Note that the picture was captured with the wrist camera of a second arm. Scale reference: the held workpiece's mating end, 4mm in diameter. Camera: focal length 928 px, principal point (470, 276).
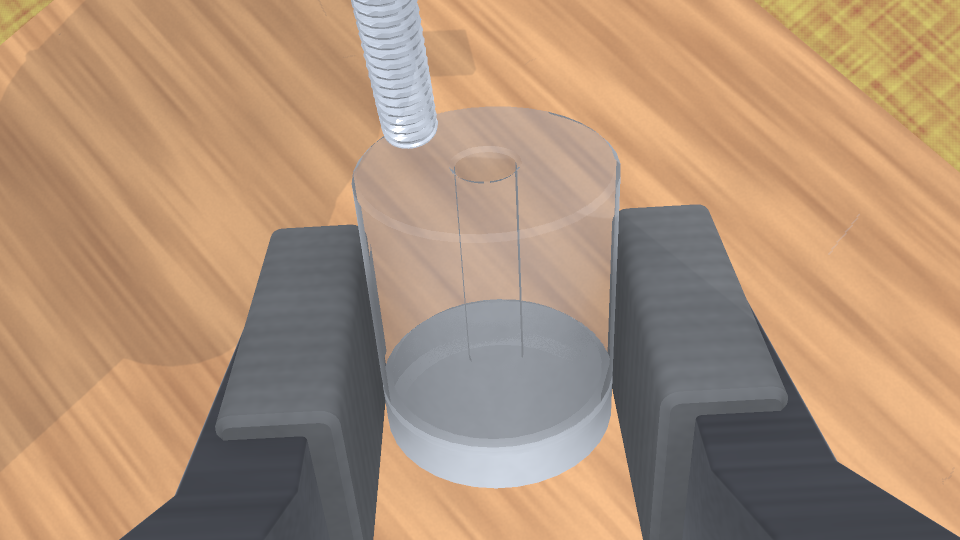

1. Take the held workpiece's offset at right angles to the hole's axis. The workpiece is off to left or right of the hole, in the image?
Left
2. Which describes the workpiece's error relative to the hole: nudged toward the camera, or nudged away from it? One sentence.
It's nudged away from the camera.
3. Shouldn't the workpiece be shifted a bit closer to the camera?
Yes
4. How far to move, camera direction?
1.4 mm toward the camera.
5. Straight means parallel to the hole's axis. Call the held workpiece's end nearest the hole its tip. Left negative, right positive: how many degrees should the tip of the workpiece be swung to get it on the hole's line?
-2.8°
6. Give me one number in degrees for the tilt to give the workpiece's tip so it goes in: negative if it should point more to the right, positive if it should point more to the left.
+2.8°
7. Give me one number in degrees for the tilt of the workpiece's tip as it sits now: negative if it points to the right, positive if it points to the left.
-2.8°
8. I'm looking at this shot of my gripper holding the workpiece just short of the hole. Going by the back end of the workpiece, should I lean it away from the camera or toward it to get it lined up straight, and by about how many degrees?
Away from the camera, 20.0°
